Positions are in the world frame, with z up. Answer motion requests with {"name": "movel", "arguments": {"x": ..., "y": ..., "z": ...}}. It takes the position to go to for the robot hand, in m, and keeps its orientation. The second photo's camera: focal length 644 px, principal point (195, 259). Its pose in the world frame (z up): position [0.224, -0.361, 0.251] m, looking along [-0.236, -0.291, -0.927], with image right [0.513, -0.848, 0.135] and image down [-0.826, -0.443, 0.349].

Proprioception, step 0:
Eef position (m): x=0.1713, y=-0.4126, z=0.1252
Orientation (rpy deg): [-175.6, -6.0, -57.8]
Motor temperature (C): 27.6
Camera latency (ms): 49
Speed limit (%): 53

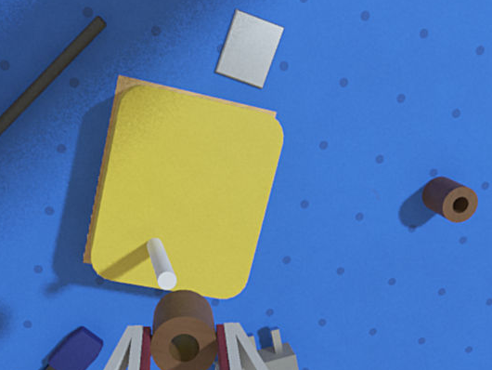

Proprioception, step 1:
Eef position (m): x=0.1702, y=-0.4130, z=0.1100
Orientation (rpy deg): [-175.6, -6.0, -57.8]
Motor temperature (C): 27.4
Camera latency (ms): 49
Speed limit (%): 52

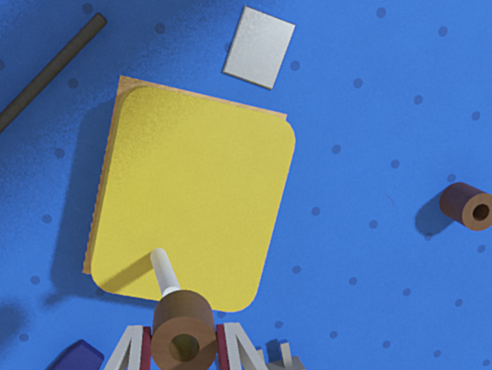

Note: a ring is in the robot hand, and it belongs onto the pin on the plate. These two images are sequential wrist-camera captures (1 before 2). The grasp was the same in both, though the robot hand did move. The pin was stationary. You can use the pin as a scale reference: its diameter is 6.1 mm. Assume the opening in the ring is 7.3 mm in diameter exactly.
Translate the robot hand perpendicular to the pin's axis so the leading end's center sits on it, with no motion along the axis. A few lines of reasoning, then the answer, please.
Now at x=0.1702, y=-0.4130, z=0.1100
Move by x=-0.0023, y=-0.0015, z=0.0002
x: 0.1702 - 0.0023 = 0.1679
y: -0.4130 - 0.0015 = -0.4145
z: 0.1100 + 0.0002 = 0.1102
So: {"name": "movel", "arguments": {"x": 0.1679, "y": -0.4145, "z": 0.1102}}
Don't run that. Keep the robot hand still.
{"name": "movel", "arguments": {"x": 0.1702, "y": -0.4130, "z": 0.1100}}
